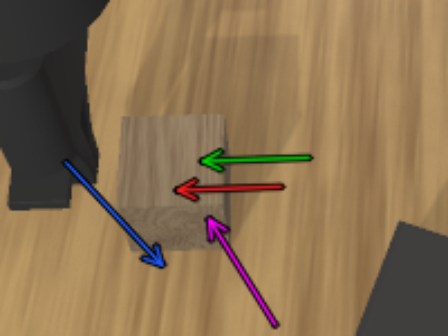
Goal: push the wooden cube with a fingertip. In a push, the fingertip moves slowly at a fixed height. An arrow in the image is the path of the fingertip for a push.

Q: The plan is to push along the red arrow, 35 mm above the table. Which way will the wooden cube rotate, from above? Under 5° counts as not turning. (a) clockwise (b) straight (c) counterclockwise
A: a
